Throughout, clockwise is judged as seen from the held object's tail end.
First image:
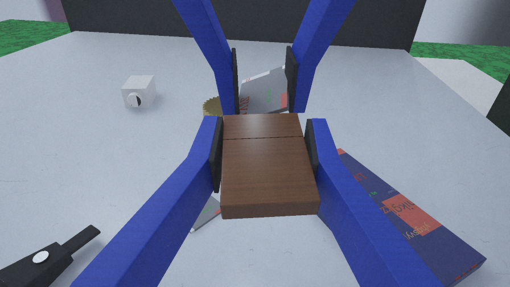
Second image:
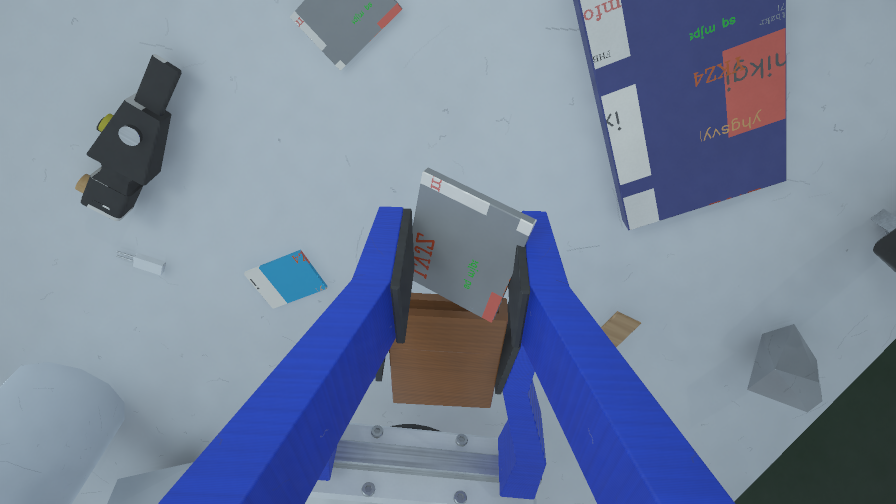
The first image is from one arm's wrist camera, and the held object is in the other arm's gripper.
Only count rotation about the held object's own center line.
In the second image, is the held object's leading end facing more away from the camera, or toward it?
away

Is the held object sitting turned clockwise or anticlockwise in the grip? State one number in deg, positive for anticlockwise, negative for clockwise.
-25
